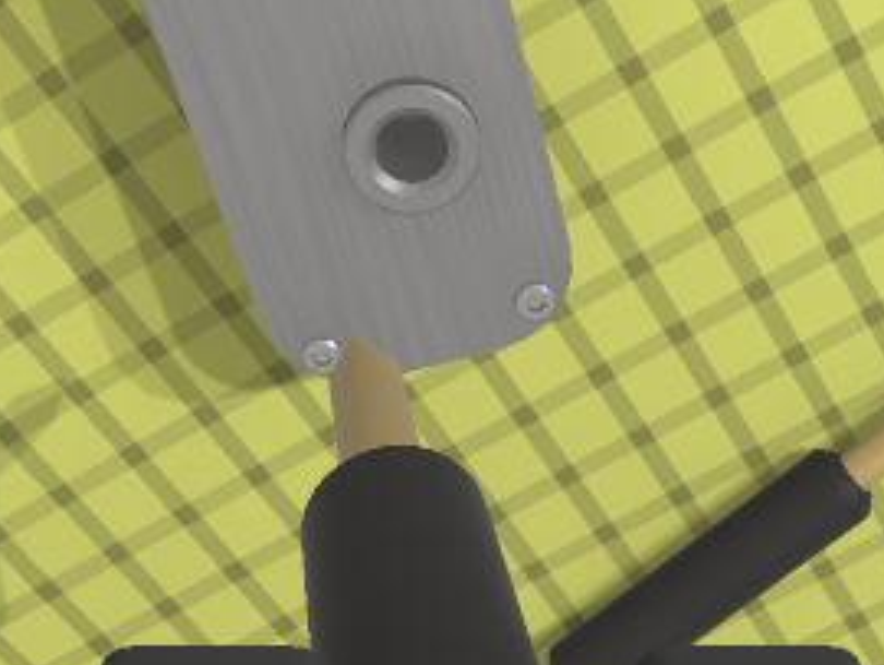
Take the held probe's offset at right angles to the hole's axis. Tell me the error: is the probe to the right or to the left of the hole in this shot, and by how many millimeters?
To the left, 5.7 millimeters
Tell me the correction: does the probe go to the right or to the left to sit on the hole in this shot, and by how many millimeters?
To the right, 5.7 millimeters
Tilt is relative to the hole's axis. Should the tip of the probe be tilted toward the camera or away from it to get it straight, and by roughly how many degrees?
Toward the camera, 6.7°
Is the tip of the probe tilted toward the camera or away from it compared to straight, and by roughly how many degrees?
Away from the camera, 6.7°
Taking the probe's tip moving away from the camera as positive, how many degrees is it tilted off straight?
6.7°
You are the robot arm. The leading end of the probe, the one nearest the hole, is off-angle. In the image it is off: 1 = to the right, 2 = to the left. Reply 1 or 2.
2
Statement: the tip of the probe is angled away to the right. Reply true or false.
false
